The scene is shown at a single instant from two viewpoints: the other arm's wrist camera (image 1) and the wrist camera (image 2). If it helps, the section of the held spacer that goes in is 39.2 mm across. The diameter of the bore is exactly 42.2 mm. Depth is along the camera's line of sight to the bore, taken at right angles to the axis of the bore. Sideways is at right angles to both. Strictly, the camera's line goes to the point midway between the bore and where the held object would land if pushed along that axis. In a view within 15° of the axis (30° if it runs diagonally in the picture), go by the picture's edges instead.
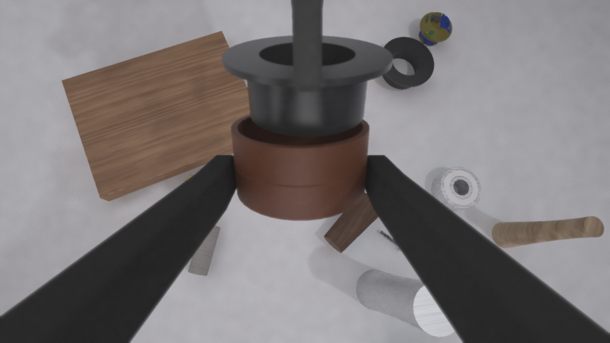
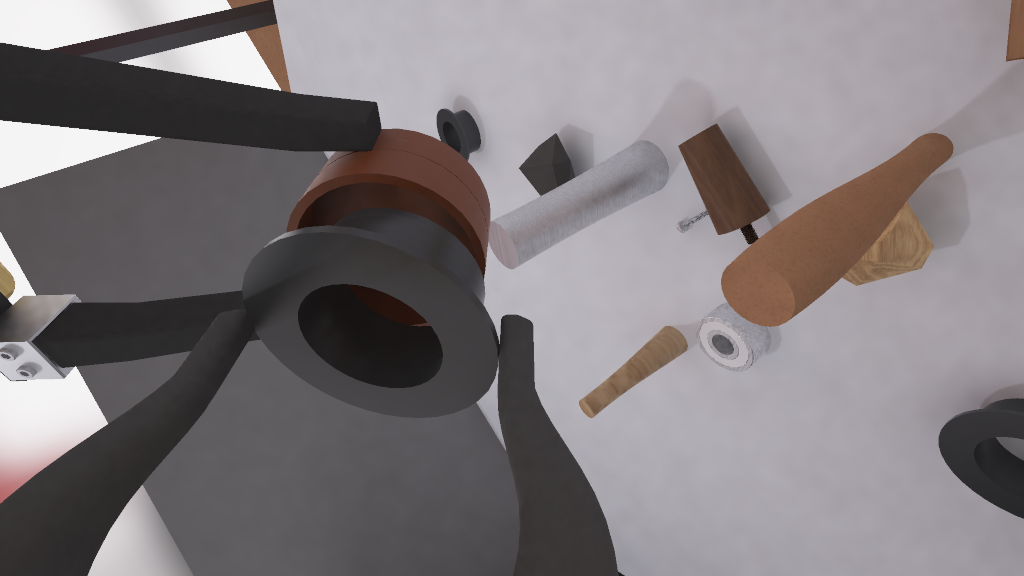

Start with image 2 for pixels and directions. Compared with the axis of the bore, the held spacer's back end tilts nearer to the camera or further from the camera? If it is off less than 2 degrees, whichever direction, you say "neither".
Further
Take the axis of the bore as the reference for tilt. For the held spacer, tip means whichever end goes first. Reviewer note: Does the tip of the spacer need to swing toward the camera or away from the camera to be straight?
The tip needs to swing 3.7° away from the camera.
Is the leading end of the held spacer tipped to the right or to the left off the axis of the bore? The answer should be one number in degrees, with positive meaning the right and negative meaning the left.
8.0
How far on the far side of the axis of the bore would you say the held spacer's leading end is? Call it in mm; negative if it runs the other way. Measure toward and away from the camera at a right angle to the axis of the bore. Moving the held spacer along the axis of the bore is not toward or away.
0.5
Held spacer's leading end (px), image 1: [307, 110]
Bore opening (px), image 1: [300, 124]
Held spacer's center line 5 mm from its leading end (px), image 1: [307, 96]
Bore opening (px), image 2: [387, 262]
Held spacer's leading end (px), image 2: [403, 280]
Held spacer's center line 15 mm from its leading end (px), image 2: [379, 325]
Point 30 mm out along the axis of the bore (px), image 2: [352, 360]
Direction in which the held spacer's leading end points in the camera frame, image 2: [0.17, -0.64, 0.75]
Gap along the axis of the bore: 3.6 mm
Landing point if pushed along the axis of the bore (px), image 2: [406, 270]
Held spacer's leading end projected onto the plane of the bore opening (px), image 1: [307, 121]
